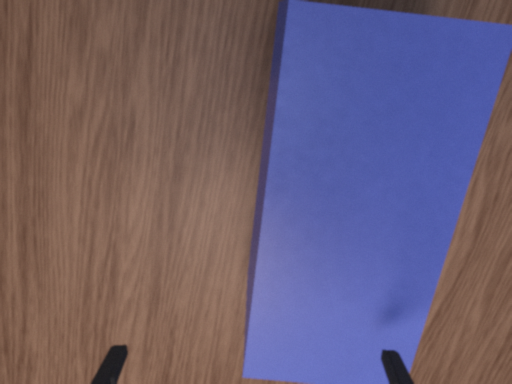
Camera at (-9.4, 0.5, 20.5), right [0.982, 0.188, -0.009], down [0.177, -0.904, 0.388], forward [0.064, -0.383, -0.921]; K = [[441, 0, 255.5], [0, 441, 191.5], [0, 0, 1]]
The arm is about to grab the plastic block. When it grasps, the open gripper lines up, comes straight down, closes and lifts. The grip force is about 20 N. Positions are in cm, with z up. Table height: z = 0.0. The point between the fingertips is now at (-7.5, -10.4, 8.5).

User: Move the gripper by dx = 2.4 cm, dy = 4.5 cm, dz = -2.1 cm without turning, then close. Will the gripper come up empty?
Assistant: No

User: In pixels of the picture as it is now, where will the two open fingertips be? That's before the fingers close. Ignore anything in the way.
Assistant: (222, 219) and (470, 224)

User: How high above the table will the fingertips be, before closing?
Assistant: 6.4 cm

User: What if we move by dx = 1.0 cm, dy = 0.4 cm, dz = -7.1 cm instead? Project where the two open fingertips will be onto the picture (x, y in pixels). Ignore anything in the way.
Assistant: (187, 243) and (366, 246)

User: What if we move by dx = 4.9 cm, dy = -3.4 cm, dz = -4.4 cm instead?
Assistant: (251, 353) and (435, 356)

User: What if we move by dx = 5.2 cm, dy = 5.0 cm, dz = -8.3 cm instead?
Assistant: (291, 163) and (472, 166)
